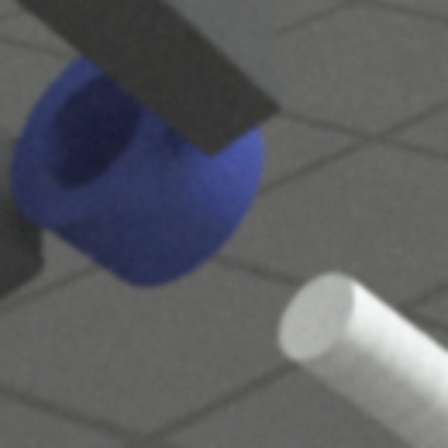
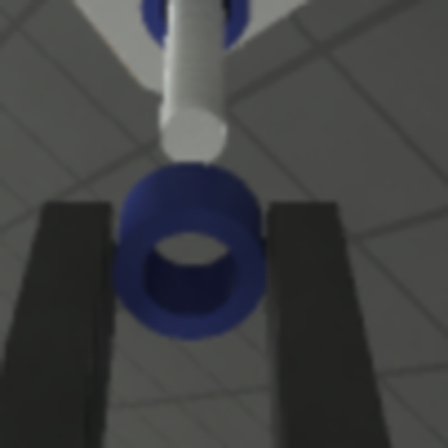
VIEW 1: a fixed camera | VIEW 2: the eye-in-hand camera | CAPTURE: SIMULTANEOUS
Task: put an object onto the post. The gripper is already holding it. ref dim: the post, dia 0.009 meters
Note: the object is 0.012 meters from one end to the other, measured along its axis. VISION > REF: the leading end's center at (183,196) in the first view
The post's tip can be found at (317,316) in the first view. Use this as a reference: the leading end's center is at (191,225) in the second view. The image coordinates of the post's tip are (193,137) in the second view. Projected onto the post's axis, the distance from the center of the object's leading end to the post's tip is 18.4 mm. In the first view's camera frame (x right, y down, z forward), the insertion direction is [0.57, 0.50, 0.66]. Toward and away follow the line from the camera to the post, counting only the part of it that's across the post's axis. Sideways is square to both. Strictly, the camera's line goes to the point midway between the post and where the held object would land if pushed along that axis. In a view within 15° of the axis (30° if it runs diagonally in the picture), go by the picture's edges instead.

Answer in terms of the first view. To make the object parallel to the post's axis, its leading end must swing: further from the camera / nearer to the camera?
nearer
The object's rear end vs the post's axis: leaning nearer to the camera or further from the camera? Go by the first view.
nearer
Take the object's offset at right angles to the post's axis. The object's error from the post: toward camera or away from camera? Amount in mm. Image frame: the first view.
Away from camera, 2.5 mm.
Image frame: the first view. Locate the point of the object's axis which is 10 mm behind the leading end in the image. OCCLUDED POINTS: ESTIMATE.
(109,142)
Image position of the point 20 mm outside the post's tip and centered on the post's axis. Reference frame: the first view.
(174,209)
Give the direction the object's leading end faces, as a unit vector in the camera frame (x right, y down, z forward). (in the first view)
[0.55, 0.47, 0.69]
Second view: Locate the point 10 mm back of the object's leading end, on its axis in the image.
(190,266)
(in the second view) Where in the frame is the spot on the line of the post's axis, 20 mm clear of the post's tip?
(191,212)
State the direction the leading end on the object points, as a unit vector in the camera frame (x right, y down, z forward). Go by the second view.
[0.01, -0.54, 0.84]
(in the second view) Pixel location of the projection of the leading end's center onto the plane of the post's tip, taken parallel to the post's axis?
(193,156)
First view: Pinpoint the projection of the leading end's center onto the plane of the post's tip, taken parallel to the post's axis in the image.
(313,293)
